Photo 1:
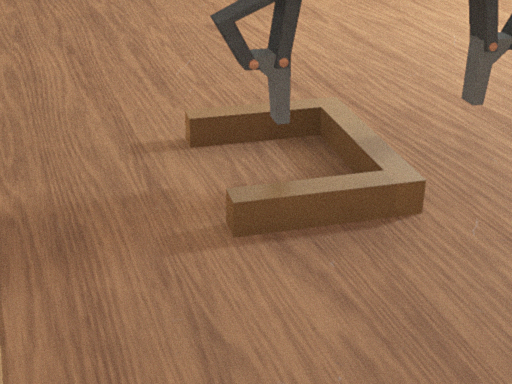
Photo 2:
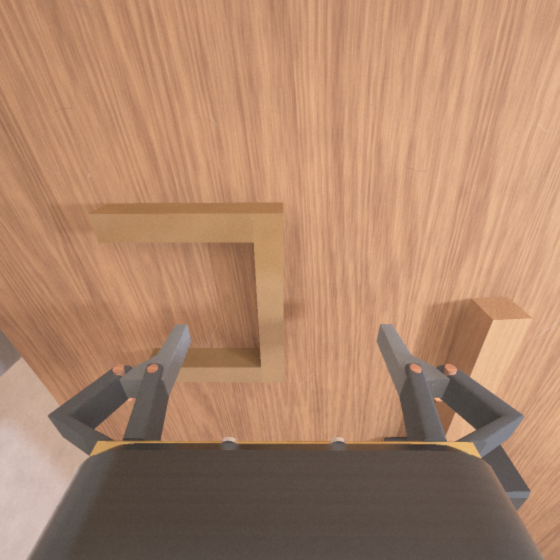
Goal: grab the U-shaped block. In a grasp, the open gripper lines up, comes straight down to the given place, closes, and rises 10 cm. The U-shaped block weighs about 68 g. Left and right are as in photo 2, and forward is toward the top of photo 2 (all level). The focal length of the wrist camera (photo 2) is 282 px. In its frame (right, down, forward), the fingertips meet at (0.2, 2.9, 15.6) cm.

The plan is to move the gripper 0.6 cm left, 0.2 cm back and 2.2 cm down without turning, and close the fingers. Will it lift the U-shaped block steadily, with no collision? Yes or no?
Yes
